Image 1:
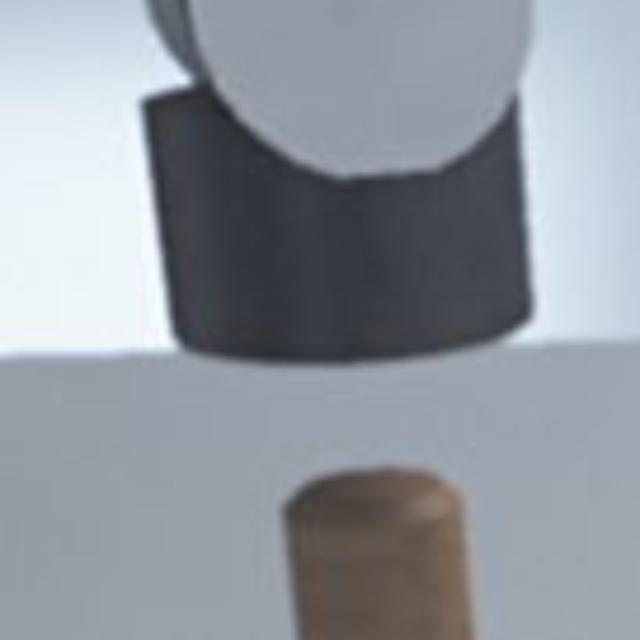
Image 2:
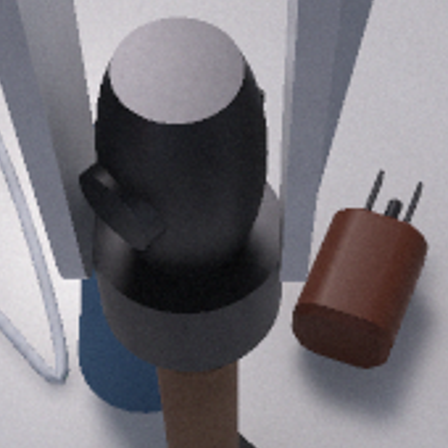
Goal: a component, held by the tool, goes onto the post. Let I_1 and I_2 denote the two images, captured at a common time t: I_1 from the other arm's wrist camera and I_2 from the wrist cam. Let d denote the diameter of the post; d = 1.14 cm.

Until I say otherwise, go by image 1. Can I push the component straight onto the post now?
Yes. It's lined up and straight, so push it straight on.
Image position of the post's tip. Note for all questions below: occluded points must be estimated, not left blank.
[370, 486]
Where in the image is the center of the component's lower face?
[354, 325]
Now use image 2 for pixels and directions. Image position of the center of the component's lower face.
[191, 292]
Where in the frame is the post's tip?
[195, 333]
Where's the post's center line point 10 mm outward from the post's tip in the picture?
[192, 294]
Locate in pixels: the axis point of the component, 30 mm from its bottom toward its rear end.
[181, 136]
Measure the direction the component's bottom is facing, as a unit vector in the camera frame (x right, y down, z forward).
[0.00, 0.39, 0.92]
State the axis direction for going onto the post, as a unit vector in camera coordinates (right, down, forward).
[0.01, 0.39, 0.92]
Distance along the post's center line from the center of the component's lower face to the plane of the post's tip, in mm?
10.2 mm
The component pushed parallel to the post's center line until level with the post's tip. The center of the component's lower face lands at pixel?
[194, 333]
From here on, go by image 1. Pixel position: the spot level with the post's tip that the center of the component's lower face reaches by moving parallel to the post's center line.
[371, 485]
